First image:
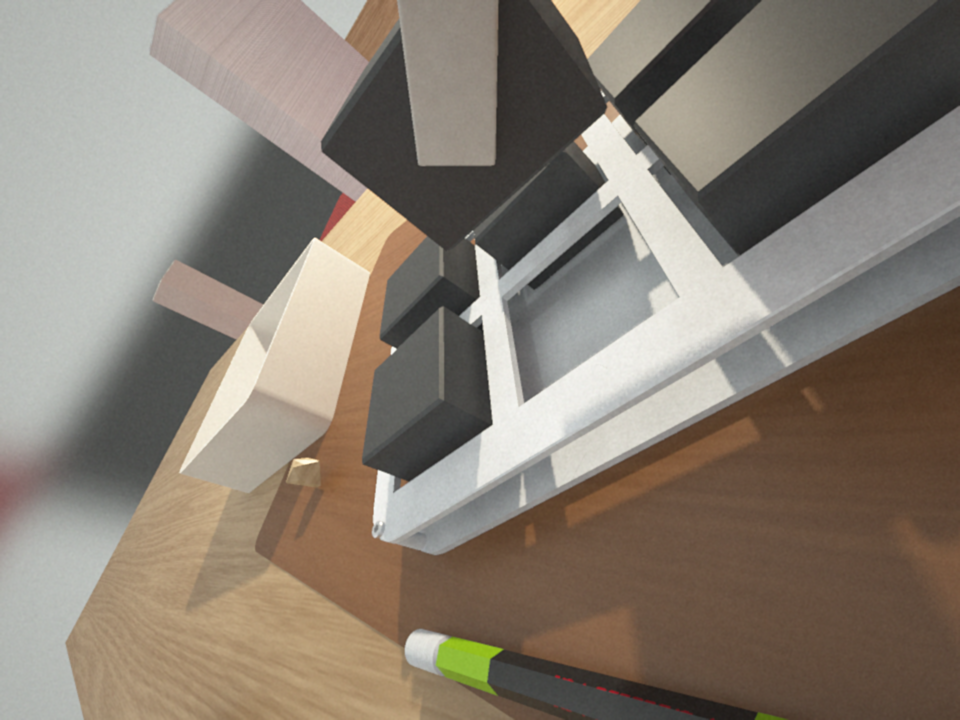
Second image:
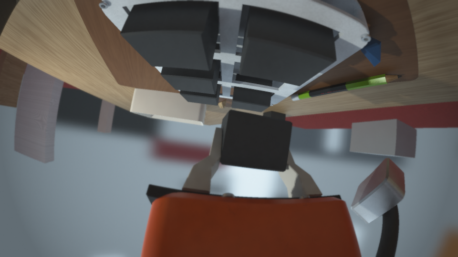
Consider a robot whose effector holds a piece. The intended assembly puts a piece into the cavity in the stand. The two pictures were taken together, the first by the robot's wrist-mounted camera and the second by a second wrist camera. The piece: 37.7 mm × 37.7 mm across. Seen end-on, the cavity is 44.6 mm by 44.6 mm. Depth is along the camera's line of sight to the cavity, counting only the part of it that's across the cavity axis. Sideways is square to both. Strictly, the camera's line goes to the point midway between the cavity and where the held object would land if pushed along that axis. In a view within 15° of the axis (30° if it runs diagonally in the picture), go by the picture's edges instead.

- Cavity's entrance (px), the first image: [570, 297]
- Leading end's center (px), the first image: [516, 145]
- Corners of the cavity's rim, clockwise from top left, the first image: [501, 297], [617, 194], [680, 297], [518, 407]
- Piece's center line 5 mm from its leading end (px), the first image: [500, 127]
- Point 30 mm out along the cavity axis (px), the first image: [485, 227]
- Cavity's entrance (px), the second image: [260, 78]
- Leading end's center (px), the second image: [253, 119]
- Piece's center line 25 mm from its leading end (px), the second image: [247, 157]
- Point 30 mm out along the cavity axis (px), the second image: [256, 114]
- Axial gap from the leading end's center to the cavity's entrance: 35.8 mm
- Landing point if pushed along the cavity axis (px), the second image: [259, 69]
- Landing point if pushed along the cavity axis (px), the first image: [617, 245]
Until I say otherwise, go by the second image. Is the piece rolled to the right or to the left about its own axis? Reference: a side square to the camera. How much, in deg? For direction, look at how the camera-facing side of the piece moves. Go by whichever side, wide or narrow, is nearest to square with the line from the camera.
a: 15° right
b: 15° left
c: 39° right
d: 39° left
a
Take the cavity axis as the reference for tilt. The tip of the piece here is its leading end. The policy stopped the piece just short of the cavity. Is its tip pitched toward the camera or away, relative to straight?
Its tip is pitched away from the camera.
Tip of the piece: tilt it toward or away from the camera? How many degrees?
Toward, 2°
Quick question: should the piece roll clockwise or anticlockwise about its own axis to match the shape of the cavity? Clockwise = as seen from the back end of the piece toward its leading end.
Anticlockwise
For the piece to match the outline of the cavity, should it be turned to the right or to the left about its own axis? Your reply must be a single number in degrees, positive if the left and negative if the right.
6
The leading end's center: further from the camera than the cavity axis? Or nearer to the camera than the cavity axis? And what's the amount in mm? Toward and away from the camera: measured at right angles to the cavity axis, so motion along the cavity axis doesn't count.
Nearer, 16.7 mm
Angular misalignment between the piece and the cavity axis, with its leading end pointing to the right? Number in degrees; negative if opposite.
1
